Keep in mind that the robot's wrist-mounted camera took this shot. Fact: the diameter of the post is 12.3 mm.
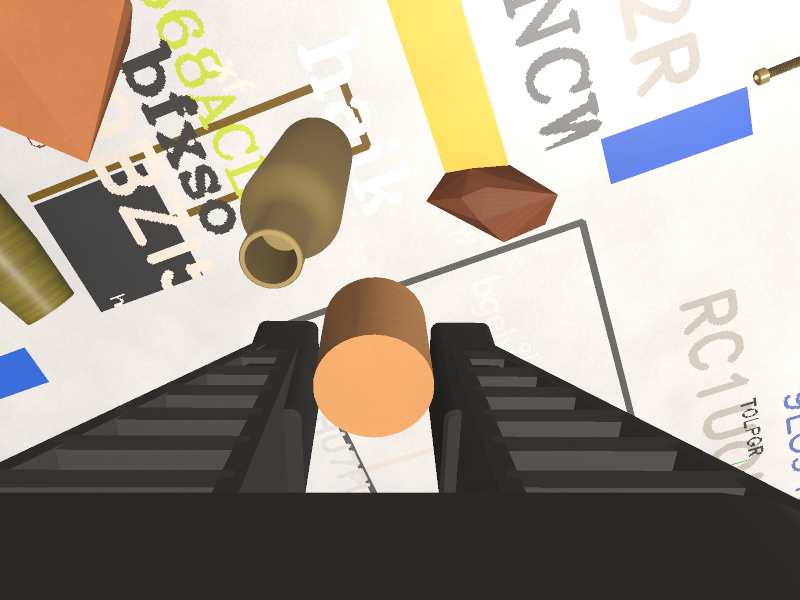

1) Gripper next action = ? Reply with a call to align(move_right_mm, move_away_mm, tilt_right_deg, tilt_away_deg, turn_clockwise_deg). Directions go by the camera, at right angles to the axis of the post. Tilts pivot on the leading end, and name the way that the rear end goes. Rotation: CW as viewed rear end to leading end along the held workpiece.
align(-20.8, -1.7, 0, 0, 0)
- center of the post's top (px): [271, 259]
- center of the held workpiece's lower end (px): [374, 322]
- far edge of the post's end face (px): [266, 288]
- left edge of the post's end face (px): [238, 253]
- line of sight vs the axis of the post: 24 deg
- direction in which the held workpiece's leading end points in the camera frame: [-0.03, -0.42, 0.91]
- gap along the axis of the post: 14 mm
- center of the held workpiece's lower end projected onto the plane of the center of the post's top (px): [375, 289]
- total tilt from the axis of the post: 0 deg
